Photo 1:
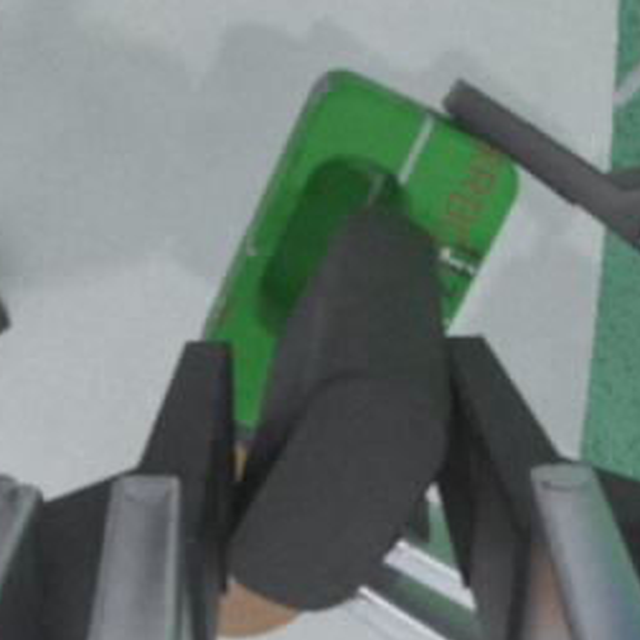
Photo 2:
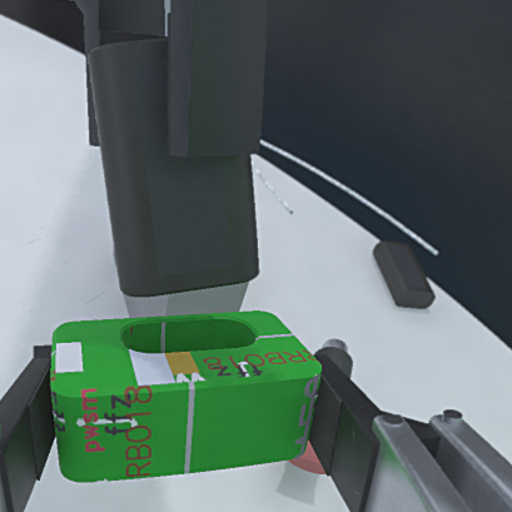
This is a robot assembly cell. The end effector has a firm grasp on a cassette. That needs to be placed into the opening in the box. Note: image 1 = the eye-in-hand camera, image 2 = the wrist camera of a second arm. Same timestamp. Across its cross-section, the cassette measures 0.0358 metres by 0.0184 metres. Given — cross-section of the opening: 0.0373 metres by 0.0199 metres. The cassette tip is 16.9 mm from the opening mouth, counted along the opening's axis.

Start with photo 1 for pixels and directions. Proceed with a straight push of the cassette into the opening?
Not yet. Swing the cassette's rear end 6.9 degrees right and 2.9 degrees to the near side, pivoting on its tip. Shift the cassette 2.6 mm left and 3.9 mm to the near side. Then guide it straight in.

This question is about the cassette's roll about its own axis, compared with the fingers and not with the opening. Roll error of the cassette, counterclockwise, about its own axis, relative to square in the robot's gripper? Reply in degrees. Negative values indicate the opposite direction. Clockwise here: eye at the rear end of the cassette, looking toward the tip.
-27.1
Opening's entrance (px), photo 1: (331, 256)
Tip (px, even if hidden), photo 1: (355, 304)
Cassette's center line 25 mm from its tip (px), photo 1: (348, 371)
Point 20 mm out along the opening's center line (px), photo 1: (337, 291)
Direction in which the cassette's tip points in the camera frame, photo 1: [0.14, -0.35, 0.93]
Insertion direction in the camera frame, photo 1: [0.03, -0.28, 0.96]
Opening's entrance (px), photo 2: (189, 333)
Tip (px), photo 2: (189, 280)
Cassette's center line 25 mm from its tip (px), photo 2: (179, 183)
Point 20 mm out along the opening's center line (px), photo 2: (192, 264)
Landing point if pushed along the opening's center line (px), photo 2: (187, 340)
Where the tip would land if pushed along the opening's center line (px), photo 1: (349, 273)

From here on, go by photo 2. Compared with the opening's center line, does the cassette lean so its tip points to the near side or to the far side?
Near side

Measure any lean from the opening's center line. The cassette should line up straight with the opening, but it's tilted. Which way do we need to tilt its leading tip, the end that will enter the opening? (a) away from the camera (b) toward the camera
a

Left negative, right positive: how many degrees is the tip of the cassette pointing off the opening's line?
7.1°

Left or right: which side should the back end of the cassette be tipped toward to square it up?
Right
